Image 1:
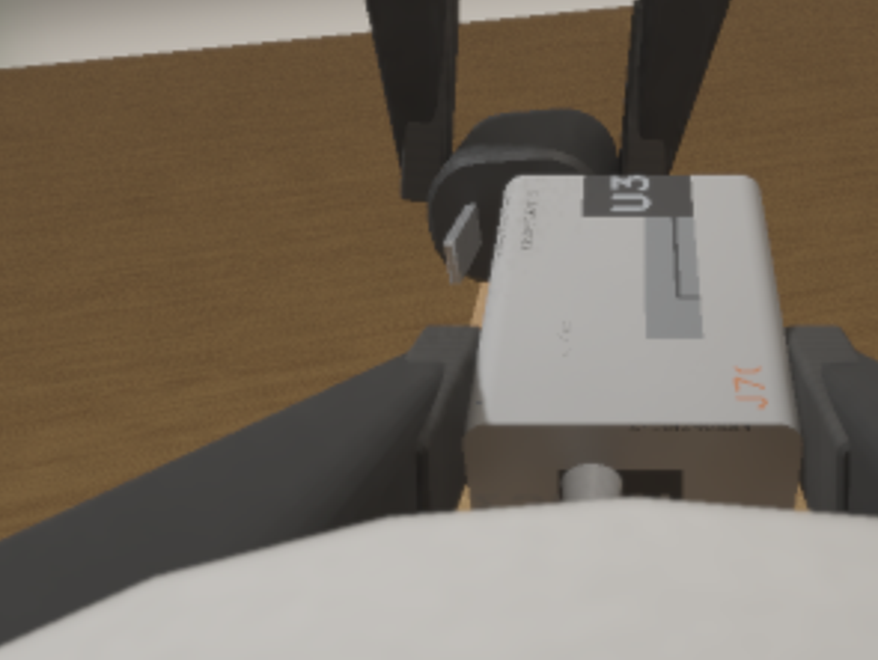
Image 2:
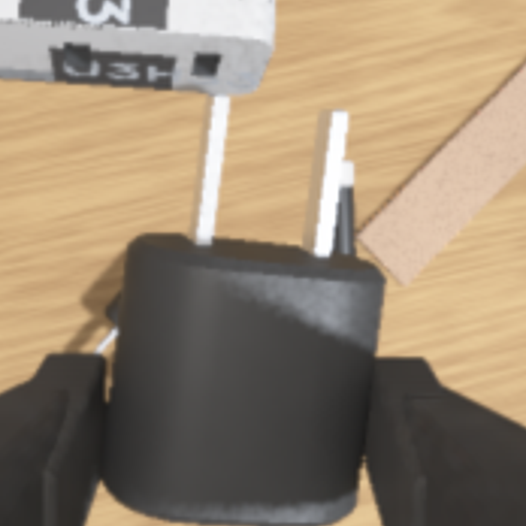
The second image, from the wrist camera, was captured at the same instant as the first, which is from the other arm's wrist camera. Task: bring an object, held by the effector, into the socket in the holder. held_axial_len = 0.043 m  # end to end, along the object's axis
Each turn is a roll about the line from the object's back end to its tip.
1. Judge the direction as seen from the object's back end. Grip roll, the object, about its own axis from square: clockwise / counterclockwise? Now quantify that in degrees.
Clockwise, 10.6°
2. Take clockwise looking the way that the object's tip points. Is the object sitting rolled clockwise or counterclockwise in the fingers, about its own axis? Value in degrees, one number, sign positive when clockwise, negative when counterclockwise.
10.6
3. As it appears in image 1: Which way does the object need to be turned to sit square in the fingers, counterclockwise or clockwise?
Clockwise
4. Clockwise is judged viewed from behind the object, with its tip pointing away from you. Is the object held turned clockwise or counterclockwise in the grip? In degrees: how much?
Clockwise, 10.6°
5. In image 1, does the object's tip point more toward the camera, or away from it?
Toward
